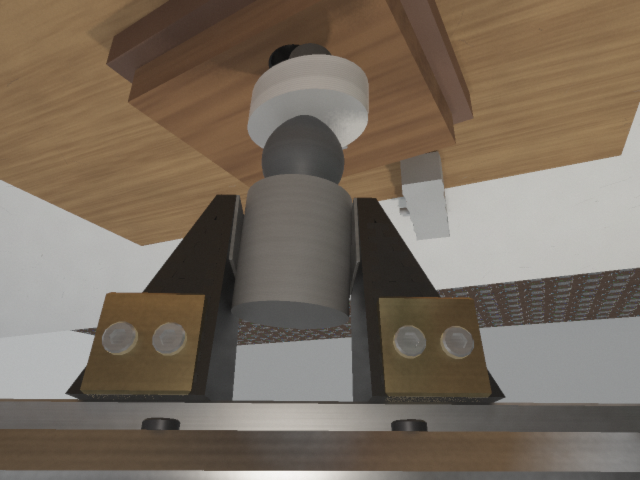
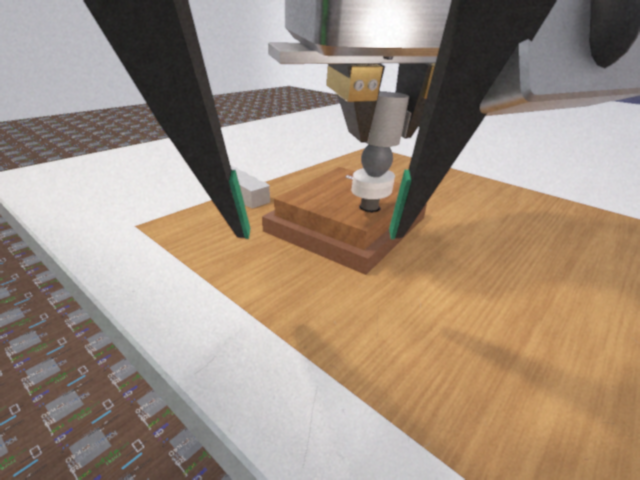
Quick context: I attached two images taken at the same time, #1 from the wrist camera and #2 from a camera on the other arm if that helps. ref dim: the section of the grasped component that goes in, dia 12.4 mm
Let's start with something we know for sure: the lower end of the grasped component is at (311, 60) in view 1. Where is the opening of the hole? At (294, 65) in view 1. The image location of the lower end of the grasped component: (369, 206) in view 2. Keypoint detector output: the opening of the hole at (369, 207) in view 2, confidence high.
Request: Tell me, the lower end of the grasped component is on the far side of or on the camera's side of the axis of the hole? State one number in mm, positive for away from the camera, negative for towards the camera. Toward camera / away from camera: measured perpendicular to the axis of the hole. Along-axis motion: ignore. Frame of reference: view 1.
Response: -7.2
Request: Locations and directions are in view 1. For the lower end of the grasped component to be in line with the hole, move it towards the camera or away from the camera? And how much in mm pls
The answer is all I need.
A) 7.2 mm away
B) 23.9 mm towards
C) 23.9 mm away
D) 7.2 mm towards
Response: A
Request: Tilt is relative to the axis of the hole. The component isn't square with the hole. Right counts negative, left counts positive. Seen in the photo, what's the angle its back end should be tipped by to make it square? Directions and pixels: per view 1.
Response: -2°
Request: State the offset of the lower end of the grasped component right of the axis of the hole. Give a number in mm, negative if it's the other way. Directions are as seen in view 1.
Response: 4.7
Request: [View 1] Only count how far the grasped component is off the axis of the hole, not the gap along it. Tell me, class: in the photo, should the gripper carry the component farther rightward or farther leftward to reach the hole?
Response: It should carry it farther leftward.
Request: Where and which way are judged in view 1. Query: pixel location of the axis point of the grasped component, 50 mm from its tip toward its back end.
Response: (298, 223)
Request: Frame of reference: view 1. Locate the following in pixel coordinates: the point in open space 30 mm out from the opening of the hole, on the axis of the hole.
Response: (290, 150)
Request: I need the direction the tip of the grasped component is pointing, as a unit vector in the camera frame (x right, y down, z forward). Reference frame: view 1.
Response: [0.05, -0.92, 0.40]
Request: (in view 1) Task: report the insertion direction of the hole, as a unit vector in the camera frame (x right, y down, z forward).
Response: [0.01, -0.92, 0.40]
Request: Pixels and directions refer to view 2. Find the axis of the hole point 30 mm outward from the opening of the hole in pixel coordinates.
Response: (374, 167)
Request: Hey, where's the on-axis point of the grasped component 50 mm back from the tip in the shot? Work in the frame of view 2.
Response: (381, 131)
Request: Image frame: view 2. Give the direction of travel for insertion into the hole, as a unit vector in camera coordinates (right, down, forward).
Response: [-0.04, 0.85, 0.52]
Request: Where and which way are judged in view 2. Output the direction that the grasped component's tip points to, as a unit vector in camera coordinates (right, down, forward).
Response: [-0.07, 0.86, 0.50]
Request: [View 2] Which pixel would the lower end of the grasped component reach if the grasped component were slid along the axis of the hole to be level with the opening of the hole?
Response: (368, 213)
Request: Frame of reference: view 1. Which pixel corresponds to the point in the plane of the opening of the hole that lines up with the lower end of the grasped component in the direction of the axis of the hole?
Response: (312, 47)
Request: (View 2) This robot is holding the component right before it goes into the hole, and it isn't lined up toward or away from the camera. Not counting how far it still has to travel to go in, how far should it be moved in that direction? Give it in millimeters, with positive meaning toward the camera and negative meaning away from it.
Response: -8.6 mm
